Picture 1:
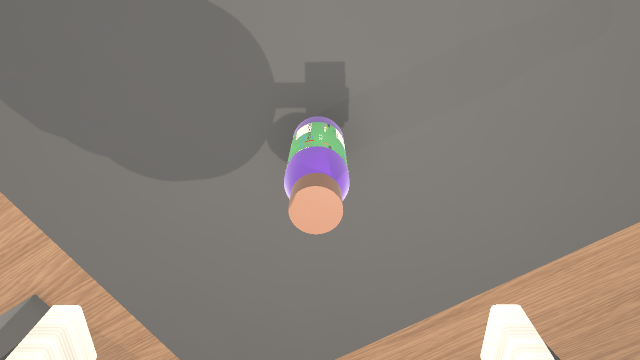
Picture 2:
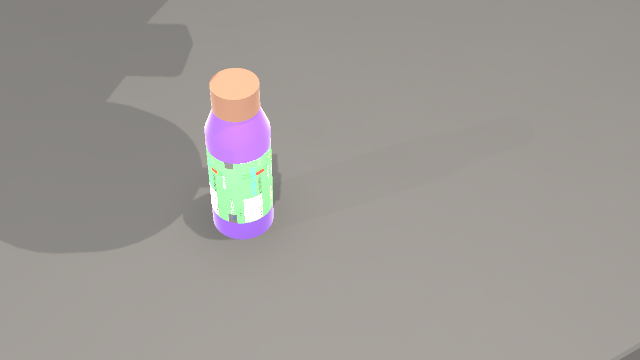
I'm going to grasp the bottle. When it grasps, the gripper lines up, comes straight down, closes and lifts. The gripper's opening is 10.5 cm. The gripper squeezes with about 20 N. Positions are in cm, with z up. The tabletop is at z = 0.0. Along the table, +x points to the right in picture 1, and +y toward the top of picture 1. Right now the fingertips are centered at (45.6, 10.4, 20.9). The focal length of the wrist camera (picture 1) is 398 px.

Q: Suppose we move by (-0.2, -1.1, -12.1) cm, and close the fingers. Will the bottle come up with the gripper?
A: Yes

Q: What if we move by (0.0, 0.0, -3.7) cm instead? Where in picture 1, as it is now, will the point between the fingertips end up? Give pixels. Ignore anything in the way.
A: (295, 251)

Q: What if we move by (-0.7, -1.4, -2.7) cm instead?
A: (272, 303)

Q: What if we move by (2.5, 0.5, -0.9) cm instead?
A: (376, 293)
